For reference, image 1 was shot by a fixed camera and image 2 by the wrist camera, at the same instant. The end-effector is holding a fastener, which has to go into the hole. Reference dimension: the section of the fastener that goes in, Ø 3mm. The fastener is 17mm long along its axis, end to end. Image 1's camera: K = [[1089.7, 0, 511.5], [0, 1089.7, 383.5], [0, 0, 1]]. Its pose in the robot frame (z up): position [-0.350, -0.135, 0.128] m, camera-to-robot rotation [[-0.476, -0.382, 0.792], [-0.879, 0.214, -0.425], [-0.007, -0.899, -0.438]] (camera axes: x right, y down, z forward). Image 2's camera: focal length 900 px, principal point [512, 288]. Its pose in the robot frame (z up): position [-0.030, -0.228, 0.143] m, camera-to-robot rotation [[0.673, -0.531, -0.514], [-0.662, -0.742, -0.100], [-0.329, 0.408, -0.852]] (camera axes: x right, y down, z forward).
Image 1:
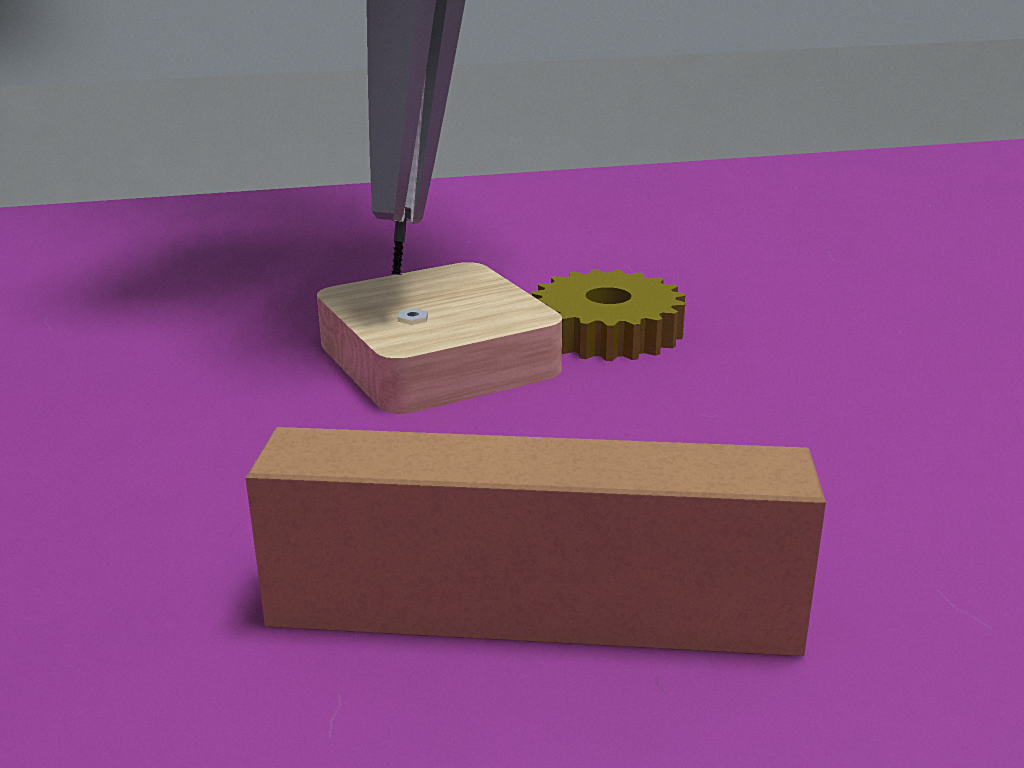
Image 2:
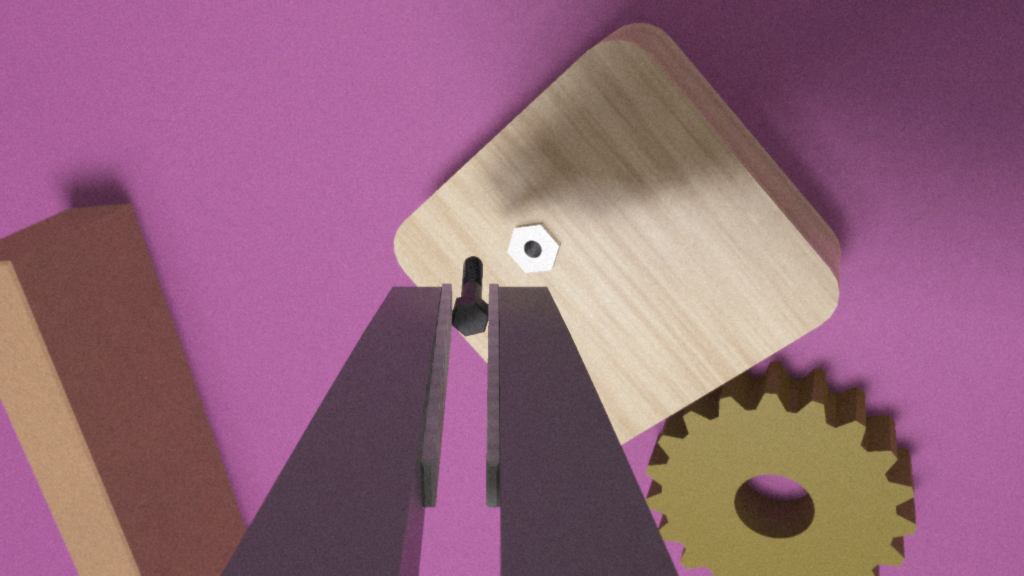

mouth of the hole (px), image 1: [412, 314]
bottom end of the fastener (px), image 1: [396, 274]
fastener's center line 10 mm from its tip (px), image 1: [399, 236]
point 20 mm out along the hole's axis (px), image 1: [409, 242]
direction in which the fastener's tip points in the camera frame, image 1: [-0.10, 0.99, 0.12]
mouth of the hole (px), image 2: [532, 249]
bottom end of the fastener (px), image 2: [473, 264]
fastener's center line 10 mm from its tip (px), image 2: [471, 294]
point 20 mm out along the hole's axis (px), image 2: [488, 302]
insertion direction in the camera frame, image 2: [0.33, -0.41, 0.85]
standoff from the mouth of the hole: 12.9 mm
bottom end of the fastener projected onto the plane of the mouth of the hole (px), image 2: [502, 233]
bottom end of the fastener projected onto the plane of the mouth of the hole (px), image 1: [398, 320]
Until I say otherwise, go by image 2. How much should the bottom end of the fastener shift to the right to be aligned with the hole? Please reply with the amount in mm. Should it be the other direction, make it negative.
5.1
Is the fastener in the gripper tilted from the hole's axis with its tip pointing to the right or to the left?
left
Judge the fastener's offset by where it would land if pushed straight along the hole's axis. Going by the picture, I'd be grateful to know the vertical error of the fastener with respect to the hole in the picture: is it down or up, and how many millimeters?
Up, 2.0 mm
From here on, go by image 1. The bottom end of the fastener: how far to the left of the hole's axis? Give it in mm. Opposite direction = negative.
3.8
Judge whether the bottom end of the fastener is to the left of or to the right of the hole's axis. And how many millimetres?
3.8 mm left
